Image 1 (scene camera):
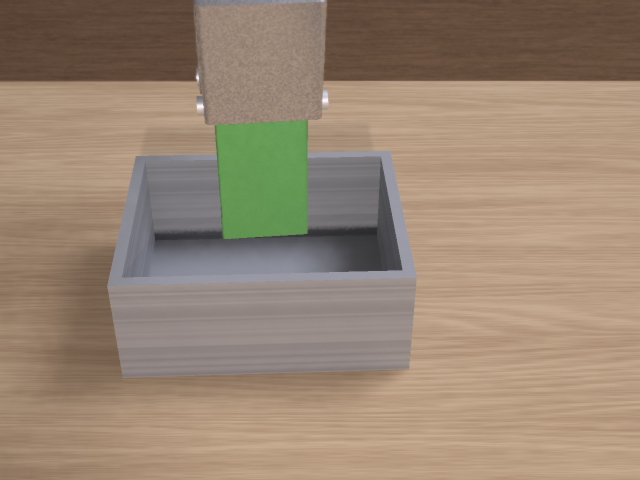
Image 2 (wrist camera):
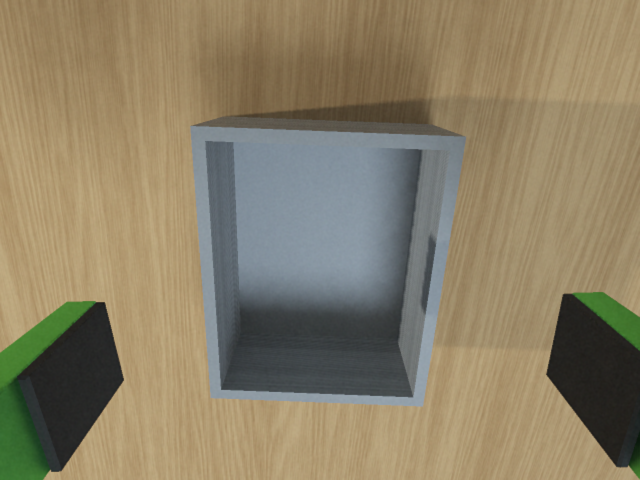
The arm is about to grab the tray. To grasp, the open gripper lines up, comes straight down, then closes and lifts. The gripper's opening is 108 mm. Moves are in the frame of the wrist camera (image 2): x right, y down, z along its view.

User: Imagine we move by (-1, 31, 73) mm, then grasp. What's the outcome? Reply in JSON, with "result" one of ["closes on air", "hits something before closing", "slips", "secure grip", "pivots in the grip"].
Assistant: {"result": "secure grip"}

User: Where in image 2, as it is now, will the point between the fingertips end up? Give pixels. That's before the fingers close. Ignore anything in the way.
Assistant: (325, 369)

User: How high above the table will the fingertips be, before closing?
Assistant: 16 mm

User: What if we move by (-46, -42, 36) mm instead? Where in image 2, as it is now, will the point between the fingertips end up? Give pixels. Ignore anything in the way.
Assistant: (191, 186)

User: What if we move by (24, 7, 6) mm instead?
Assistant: (420, 358)
